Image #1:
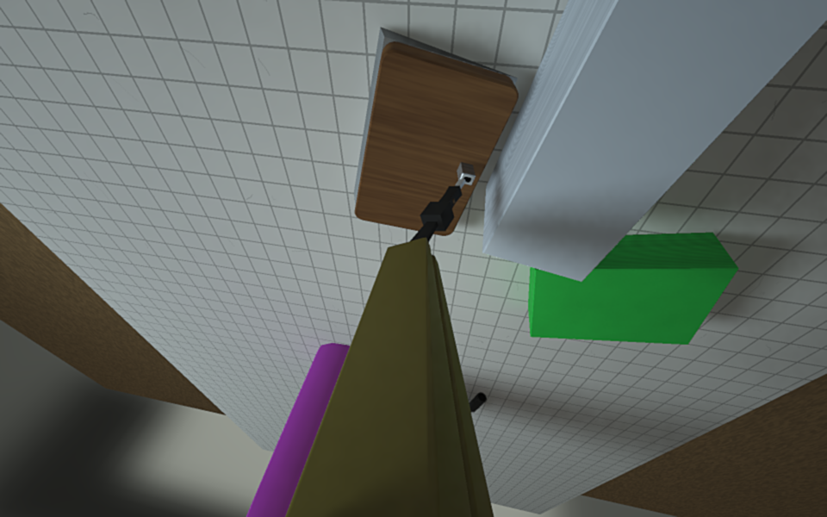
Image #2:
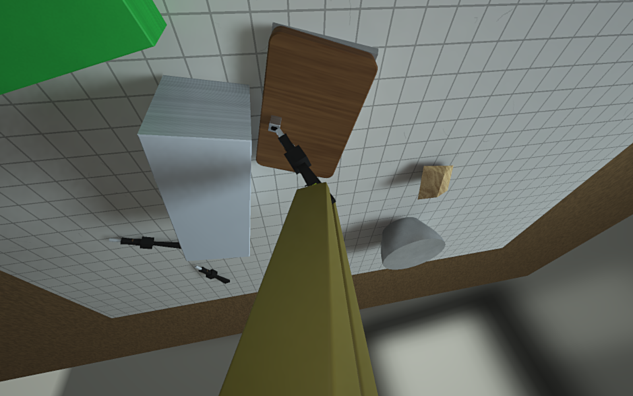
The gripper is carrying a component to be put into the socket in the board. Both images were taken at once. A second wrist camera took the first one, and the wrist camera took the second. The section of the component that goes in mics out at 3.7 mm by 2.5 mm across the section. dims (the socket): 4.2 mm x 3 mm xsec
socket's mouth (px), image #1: (467, 179)
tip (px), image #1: (462, 181)
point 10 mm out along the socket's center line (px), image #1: (469, 190)
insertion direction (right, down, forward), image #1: [0.00, -0.74, 0.67]
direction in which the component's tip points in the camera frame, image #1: [0.44, -0.64, 0.62]
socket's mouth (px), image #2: (274, 128)
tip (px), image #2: (278, 130)
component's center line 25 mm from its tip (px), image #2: (292, 152)
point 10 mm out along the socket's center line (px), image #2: (272, 137)
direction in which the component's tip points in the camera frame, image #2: [-0.44, -0.68, 0.58]
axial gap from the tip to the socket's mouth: 2 mm
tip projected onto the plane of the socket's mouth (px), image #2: (278, 129)
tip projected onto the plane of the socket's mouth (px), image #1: (461, 179)

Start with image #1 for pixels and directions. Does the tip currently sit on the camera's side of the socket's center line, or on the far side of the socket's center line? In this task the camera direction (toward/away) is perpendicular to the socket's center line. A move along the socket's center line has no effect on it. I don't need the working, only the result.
camera's side

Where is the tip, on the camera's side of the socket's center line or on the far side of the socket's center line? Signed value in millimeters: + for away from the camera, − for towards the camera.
-1

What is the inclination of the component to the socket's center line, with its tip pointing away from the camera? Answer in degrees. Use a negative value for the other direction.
9

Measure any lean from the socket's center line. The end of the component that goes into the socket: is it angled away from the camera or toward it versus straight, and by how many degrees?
Away from the camera, 9°

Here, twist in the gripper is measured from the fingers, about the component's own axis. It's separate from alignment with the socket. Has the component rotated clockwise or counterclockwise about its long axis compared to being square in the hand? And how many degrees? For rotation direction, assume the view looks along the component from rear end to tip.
Hard to tell from this view: somewhere between 20° clockwise and 21° counterclockwise. I'd look again from closer, or from another side.

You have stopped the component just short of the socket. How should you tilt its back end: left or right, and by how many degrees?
Right, 25°

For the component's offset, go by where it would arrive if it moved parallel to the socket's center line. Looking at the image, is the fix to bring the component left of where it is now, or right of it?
The fix is to bring it right.

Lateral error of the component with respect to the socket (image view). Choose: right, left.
Left

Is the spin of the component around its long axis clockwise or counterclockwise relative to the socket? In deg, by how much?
Unclear from this view: probably between 20° counterclockwise and 61° counterclockwise. I'd look again from closer, or from another side.
